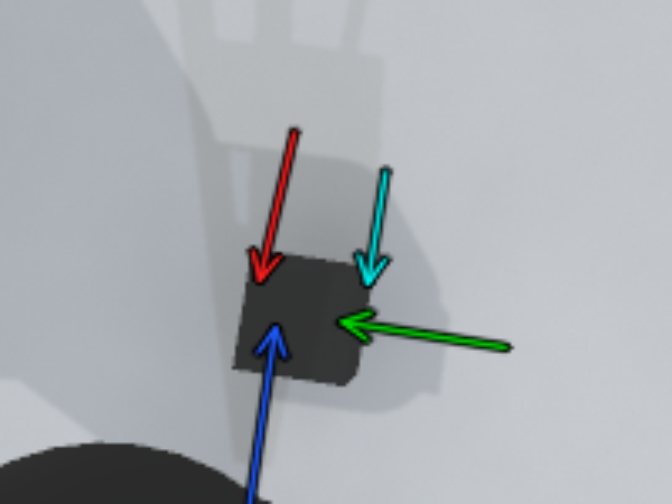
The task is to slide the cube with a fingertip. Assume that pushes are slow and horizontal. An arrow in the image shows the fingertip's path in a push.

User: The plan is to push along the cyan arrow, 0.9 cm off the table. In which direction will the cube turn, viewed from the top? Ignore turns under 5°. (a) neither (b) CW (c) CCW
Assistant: b
